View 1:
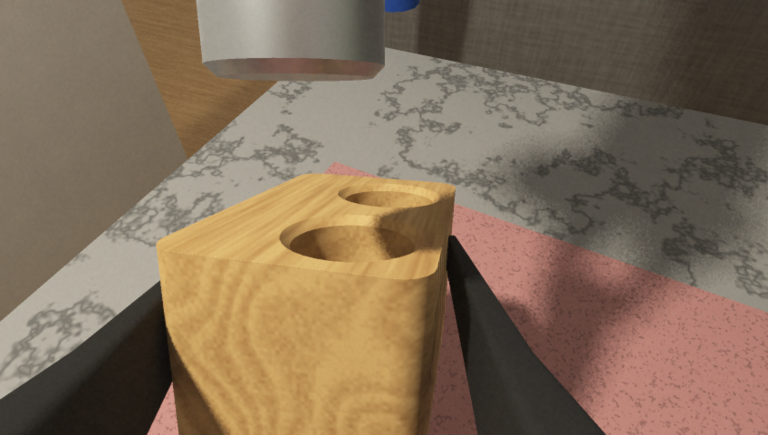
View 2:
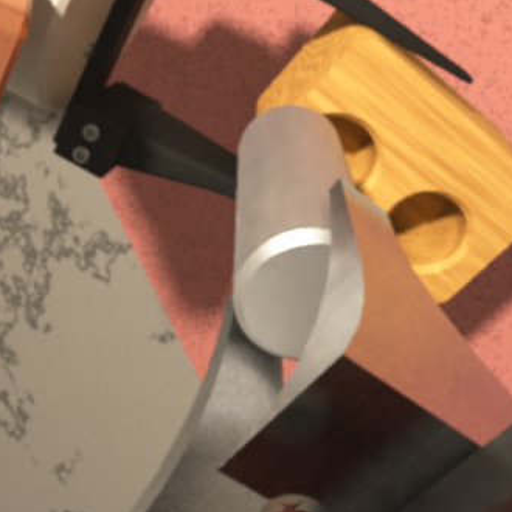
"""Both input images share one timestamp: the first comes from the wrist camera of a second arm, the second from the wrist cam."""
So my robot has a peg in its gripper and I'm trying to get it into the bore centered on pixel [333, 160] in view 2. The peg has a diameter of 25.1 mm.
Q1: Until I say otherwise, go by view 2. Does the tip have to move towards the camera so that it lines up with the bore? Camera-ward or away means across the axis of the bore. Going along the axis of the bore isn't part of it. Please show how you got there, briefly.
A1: View 2: tip at x=289, y=151, bore at x=333, y=160
View 1: tip at x=297, y=77, bore at x=353, y=234
Let g be the gap along the axis, d the offset away from view 2's camera, and s the offset to the right in view 2
s ≈ -11.4 mm
In view 2 it looks -4.1 mm out along the axis: 0.41 g + 0.91 d + 0.06 s = -4.1
In view 1 it looks 22.5 mm out along the axis: 0.95 g + 0.17 d + 0.27 s = 22.5
Solving: g = 30.0 mm, d = -17.3 mm
=> no
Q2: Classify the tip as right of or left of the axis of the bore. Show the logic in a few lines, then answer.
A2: Tip at x=289, y=151, bore at x=333, y=160
Gap along the axis ≈ 30.1 mm
Pushed straight in, it lands at x=287, y=110
Its miss has a component of 39.5 px left
Scale that way ≈ 3.46 px/mm
Offset = 39.5 / 3.46 = 11.4 mm
=> left
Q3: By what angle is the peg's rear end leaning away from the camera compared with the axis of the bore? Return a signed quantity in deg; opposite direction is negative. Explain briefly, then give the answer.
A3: If it were straight, the peg would be seen about 23° from end-on
It's seen about 22° from end-on
Its rear end leans 23 - 22 = 1° towards the camera, so its tip points away from the camera
=> -1
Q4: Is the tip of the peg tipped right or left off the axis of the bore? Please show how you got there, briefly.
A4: Tip at x=289, y=151
50 mm back along its center line: x=304, y=254
If it were straight, that would be at x=295, y=260
The difference has a component of 10.4 px right
At about 5.57 px/mm, that's 10.4 / 5.57 = 1.9 mm
Its rear end leans asin(1.9 / 50) = 2° that way, so its tip points left
=> left
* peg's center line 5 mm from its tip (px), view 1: x=295, y=40
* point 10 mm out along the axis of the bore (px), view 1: x=354, y=187
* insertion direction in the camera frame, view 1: [-0.04, 0.96, 0.28]
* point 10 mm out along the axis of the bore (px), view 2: x=336, y=174
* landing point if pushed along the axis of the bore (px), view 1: x=301, y=271
